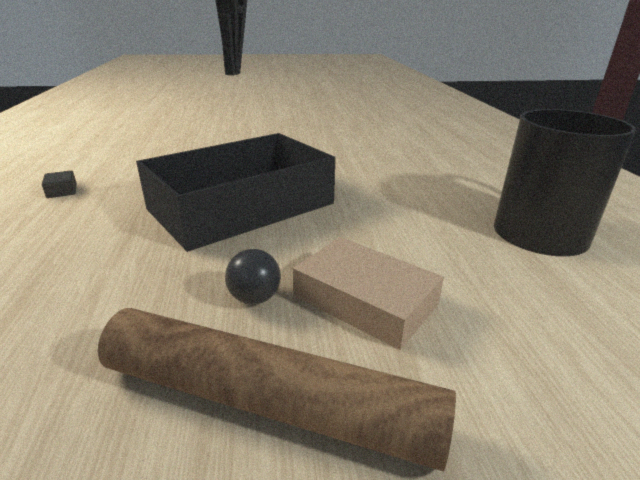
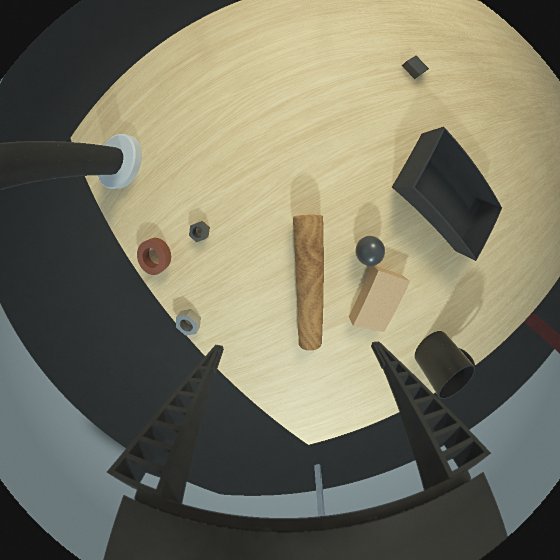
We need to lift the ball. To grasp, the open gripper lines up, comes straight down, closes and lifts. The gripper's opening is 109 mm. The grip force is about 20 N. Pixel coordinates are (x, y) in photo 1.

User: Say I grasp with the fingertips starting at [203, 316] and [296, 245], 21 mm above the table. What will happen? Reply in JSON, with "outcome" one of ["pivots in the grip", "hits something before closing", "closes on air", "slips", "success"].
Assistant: {"outcome": "success"}
